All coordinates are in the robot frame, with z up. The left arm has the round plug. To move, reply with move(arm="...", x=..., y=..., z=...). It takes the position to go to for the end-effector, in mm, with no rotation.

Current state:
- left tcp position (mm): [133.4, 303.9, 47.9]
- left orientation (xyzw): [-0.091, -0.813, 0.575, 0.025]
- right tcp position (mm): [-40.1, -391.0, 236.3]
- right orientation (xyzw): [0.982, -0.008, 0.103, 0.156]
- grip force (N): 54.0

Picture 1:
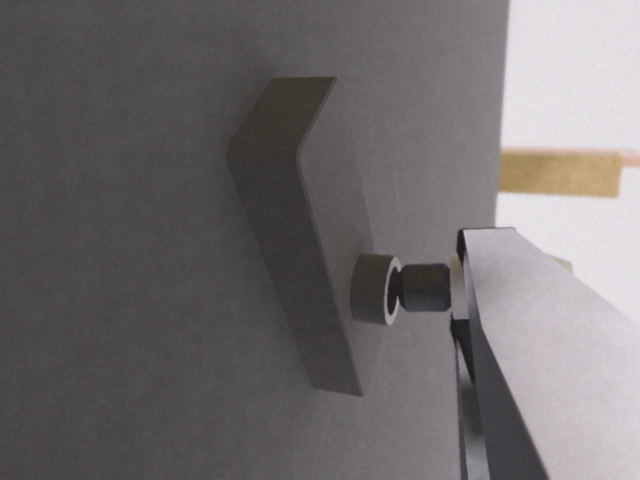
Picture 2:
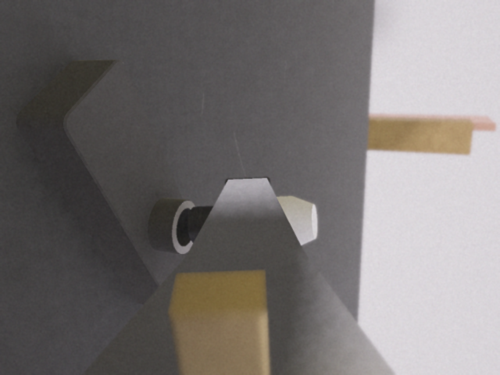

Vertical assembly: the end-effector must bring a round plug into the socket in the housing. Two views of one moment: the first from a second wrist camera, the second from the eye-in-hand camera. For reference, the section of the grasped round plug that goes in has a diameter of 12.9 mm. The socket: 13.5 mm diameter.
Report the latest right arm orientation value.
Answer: [0.982, -0.008, 0.103, 0.156]
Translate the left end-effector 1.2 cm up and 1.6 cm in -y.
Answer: move(arm="left", x=133.4, y=287.9, z=59.9)
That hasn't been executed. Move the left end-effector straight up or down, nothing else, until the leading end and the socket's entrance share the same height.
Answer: move(arm="left", x=133.4, y=303.9, z=46.0)
